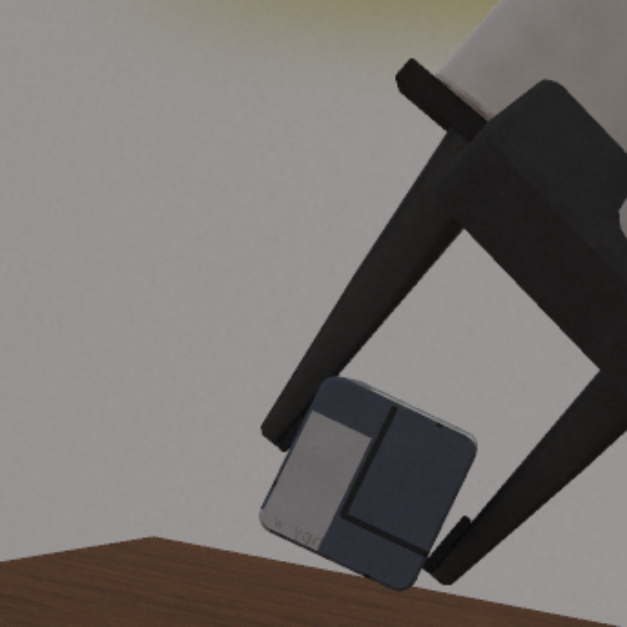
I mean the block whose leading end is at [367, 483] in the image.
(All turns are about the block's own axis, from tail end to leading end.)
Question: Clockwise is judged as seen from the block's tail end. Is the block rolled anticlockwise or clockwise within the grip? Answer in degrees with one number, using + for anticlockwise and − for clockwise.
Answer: -15
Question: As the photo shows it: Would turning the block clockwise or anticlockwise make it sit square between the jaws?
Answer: Clockwise
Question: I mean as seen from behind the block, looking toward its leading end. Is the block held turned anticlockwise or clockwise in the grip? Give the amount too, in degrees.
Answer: Clockwise, 15°
